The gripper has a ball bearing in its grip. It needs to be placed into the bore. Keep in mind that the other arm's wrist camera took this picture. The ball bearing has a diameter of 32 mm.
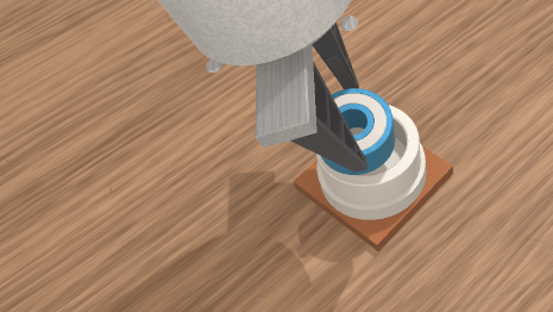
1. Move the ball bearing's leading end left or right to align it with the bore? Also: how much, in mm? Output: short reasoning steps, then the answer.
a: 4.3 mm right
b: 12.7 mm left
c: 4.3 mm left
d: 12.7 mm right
Leading end at (356, 140), bore at (367, 141)
Gap along the axis ≈ 4.5 mm
Pushed straight in, it lands at (357, 146)
Its miss has a component of 10.4 px left
Scale that way ≈ 2.42 px/mm
Offset = 10.4 / 2.42 = 4.3 mm
So: a
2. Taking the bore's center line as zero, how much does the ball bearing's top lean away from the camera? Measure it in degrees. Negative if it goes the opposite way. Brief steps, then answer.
If it were straight, the ball bearing would be seen about 37° from end-on
It's seen about 30° from end-on
Its top leans 37 - 30 = 7° closer to the camera, so its leading end points farther from the camera
So: -7
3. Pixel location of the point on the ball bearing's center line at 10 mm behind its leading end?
(353, 127)
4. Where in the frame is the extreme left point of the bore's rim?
(328, 149)
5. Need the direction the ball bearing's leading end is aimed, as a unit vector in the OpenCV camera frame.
[0.00, 0.47, 0.88]
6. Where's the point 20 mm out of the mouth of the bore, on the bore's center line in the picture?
(361, 111)
